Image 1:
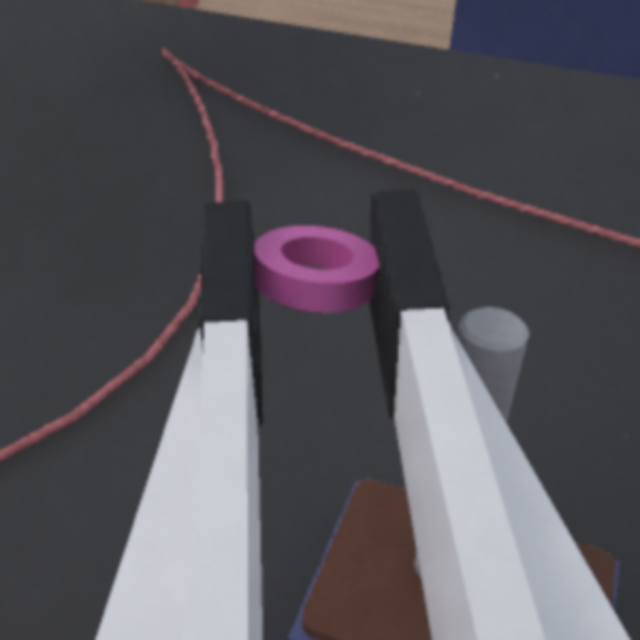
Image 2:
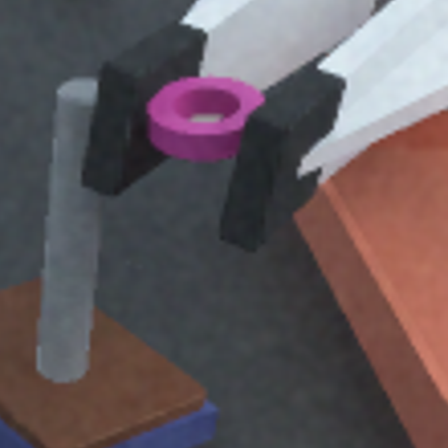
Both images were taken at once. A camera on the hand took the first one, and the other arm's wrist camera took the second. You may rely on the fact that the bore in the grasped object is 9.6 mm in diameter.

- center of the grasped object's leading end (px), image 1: [313, 282]
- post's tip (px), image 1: [494, 325]
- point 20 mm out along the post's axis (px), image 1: [525, 186]
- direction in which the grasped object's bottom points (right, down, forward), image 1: [-0.08, 0.85, 0.52]
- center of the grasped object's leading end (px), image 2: [206, 132]
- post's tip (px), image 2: [86, 89]
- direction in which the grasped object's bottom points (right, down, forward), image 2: [0.09, 0.75, 0.66]
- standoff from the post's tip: 2.2 mm
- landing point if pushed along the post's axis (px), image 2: [204, 145]
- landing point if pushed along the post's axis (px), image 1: [313, 295]

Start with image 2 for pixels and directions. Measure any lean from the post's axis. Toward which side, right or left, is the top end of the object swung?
left

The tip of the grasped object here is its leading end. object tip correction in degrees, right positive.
-7

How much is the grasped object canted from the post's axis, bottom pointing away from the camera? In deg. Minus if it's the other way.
5

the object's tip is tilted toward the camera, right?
no

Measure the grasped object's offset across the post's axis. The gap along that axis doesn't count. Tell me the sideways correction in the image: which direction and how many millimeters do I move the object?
Left, 18.2 mm

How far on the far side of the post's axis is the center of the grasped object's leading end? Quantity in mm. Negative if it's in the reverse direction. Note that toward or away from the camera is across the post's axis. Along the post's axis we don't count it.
-15.3

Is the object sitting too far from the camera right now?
No

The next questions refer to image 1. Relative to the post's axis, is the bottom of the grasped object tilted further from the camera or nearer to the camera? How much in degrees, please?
nearer, 8°

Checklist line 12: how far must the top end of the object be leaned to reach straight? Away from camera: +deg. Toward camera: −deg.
-8°

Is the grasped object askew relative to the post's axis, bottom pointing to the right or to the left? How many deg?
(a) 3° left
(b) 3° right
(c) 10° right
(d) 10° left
a

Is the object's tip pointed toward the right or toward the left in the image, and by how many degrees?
Toward the left, 3°
